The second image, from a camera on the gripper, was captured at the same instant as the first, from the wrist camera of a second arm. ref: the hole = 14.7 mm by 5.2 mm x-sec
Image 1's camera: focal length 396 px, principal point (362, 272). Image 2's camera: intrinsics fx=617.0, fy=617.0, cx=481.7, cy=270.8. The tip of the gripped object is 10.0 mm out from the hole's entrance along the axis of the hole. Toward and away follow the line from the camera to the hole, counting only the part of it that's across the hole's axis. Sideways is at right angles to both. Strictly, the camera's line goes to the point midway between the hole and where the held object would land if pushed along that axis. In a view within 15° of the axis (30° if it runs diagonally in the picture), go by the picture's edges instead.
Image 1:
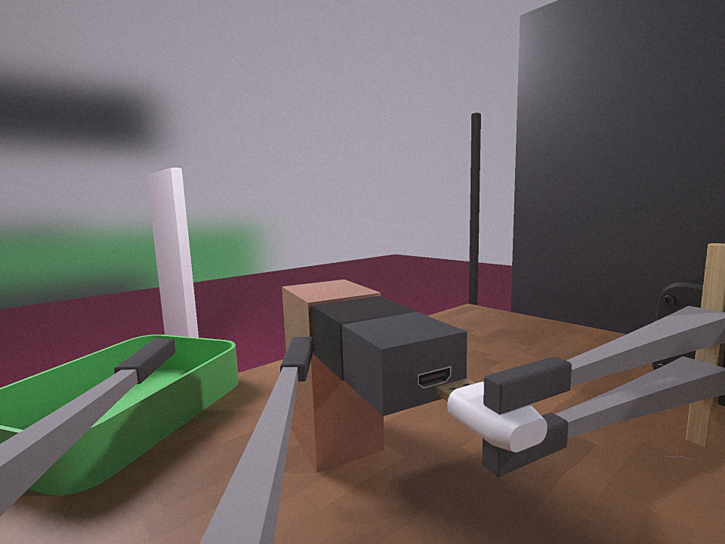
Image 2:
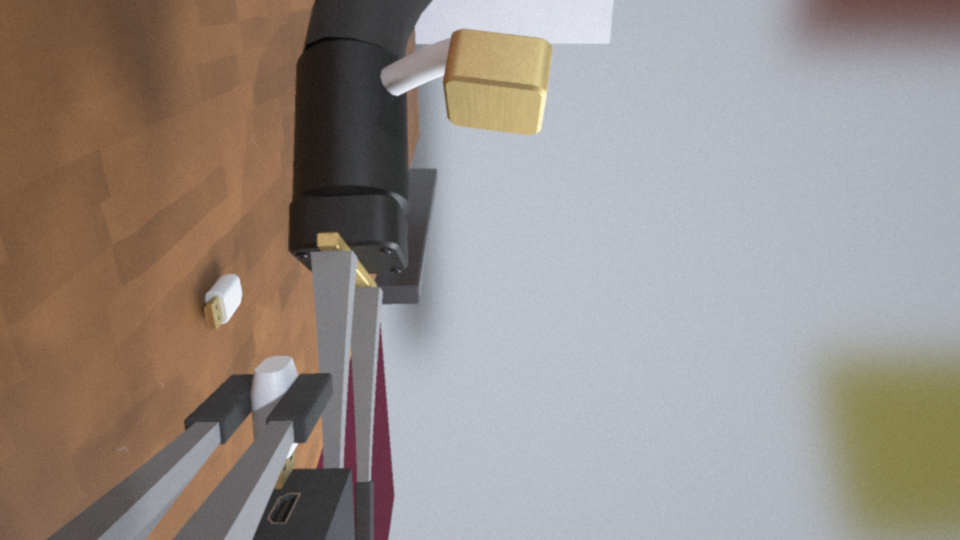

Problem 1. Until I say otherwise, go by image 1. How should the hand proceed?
It's lined up and straight, so slide it straight in.
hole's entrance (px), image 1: (434, 377)
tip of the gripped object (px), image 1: (451, 388)
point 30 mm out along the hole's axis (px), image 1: (492, 413)
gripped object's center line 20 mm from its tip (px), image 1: (492, 412)
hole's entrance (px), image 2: (283, 507)
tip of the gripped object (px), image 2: (281, 476)
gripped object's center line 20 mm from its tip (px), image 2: (276, 411)
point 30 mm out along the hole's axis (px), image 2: (276, 412)
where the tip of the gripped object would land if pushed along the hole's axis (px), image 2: (283, 507)
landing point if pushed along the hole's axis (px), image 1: (434, 377)
